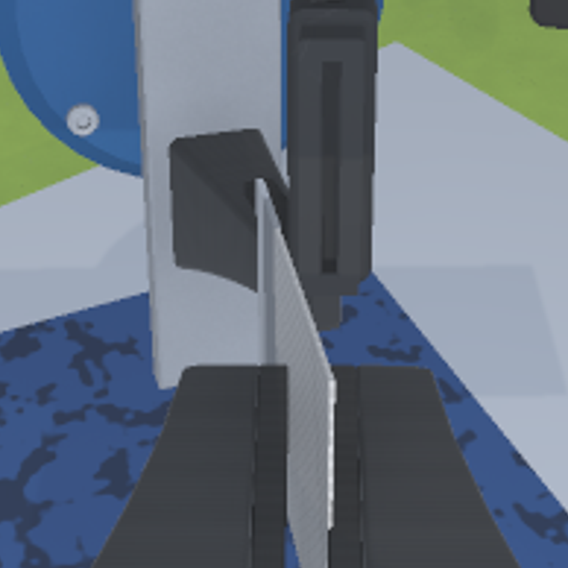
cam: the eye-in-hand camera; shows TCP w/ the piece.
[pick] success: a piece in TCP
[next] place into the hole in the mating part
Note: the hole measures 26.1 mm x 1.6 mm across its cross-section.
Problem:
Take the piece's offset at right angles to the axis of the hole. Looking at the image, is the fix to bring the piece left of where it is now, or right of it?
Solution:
The fix is to bring it right.

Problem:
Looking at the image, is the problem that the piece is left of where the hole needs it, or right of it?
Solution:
It's left of it.

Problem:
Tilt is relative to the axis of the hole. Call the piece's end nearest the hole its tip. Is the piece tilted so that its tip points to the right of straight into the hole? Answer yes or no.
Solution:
no
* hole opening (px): [330, 173]
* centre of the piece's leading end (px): [261, 301]
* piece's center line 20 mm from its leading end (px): [298, 424]
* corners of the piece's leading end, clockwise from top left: [256, 183], [263, 182], [265, 409], [259, 409]
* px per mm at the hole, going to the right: 8.9
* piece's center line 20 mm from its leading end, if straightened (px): [246, 429]
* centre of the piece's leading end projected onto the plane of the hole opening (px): [276, 172]
